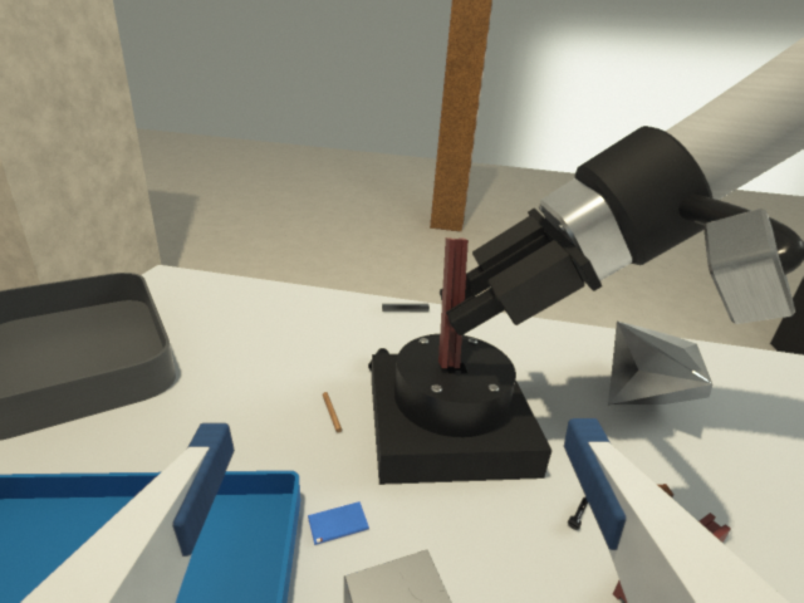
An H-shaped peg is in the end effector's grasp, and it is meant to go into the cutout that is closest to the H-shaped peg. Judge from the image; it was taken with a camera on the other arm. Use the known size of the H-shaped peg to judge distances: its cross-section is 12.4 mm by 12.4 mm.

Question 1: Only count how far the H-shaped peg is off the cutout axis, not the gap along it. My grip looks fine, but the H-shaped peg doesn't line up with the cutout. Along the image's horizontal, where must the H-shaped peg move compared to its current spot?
To the right of it.

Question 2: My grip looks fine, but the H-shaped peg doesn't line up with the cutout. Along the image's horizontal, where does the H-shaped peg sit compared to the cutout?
To the left of it.

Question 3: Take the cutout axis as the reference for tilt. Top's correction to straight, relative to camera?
14° toward the camera.

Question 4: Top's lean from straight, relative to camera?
14° away from the camera.

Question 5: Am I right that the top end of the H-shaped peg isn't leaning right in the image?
Yes

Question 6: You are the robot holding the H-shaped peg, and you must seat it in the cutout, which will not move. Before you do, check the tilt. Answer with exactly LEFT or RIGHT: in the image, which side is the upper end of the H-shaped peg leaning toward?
LEFT
